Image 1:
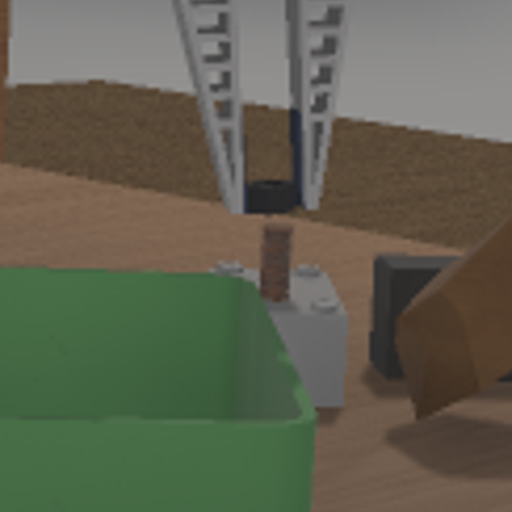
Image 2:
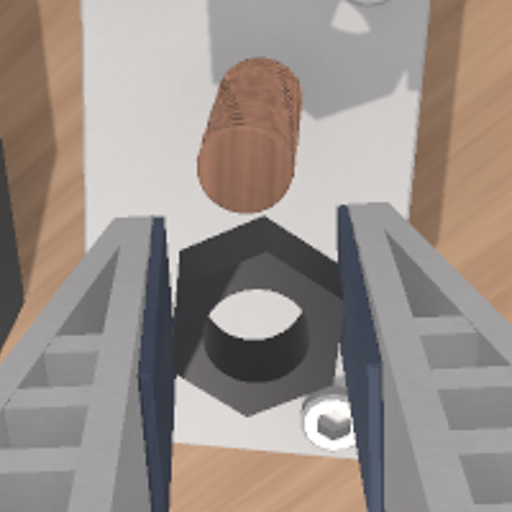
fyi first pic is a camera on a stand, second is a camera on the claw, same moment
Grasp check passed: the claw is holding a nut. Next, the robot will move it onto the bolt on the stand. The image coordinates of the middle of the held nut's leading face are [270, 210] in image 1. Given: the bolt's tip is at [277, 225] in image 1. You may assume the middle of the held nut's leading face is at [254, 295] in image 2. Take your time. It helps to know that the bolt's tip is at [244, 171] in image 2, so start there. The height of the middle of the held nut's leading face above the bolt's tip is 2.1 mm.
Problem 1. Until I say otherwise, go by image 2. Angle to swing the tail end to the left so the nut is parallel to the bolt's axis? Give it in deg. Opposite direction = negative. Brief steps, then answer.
Leading end at [254, 295]
10 mm back along its center line: [257, 358]
If it were straight, that would be at [244, 357]
The difference has a component of 13.2 px to the right
At about 13.39 px/mm, that's 13.2 / 13.39 = 1.0 mm
Its tail end leans asin(1.0 / 10) = 6° that way, so its leading end points to the left
Answer: 6
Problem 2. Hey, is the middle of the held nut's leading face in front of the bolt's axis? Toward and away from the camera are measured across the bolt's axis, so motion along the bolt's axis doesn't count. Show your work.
Image 2: leading end at [254, 295], bolt at [244, 171]
Image 1: leading end at [270, 210], bolt at [277, 225]
Let g be the gap along the axis, d the offset away from image 2's camera, and s the offset to the right in image 2
s ≈ 2.5 mm
In image 2 it looks 9.8 mm out along the axis: 0.39 g + 0.92 d - 0.03 s = 9.8
In image 1 it looks 3.6 mm out along the axis: 0.99 g + 0.16 d + 0.01 s = 3.6
Solving: g = 2.0 mm, d = 9.9 mm
Answer: No
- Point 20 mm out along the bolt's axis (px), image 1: [282, 144]
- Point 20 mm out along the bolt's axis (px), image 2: [220, 286]
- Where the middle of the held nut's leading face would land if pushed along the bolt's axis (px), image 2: [256, 283]
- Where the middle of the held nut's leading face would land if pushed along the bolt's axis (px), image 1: [269, 219]
